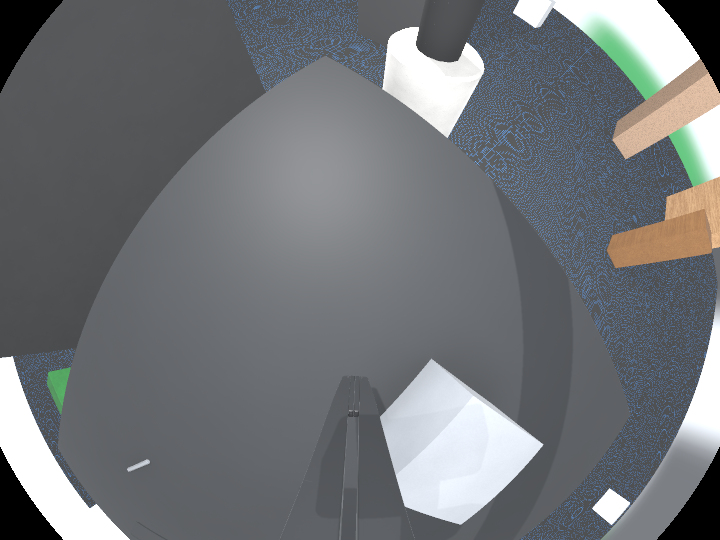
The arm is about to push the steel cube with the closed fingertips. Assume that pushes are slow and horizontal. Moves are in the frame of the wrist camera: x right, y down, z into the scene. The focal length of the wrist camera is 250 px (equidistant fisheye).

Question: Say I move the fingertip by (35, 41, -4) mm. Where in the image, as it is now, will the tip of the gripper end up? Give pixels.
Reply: (419, 441)

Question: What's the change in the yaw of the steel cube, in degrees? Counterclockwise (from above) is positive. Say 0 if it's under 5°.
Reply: 29
